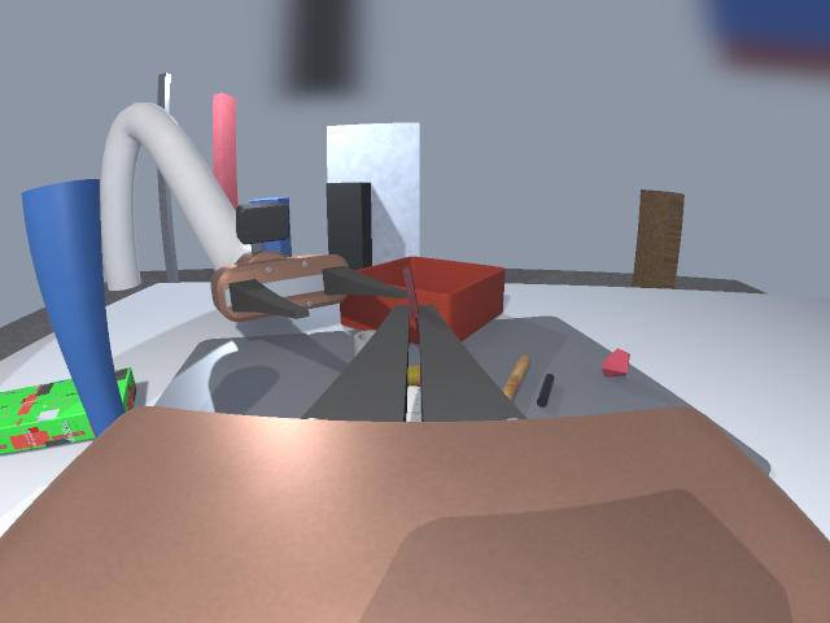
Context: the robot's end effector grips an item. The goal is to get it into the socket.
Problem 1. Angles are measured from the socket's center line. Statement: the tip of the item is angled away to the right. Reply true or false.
true

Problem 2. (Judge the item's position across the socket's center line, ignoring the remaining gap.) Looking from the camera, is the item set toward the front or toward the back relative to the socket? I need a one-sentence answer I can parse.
It is set toward the front.

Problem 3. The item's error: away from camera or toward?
Toward the camera.
